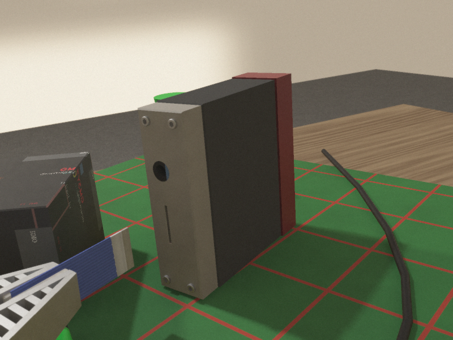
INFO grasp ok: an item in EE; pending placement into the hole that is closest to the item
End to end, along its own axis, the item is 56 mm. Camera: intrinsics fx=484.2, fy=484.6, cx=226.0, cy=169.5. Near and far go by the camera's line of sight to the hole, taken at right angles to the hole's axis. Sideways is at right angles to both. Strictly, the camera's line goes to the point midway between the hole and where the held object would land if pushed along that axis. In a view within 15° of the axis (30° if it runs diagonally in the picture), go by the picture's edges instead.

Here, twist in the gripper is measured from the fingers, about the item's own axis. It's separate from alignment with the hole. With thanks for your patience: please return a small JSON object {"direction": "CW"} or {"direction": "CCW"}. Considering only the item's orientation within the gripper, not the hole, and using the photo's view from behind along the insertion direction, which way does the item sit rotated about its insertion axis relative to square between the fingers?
{"direction": "CCW"}

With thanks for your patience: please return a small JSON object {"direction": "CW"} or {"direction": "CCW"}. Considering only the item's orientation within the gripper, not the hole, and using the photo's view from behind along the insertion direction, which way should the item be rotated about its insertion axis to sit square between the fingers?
{"direction": "CW"}
